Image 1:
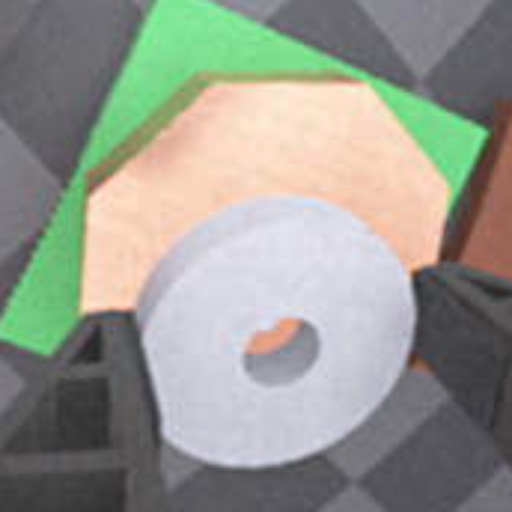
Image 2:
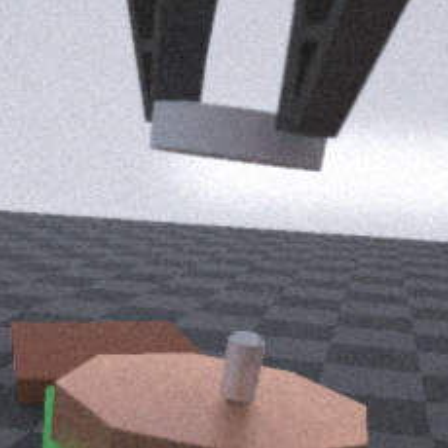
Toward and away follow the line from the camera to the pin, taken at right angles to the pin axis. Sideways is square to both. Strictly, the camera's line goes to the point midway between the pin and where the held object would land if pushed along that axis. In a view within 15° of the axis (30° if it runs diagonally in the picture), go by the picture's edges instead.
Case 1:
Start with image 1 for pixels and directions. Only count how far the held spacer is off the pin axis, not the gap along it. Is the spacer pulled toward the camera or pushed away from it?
pulled
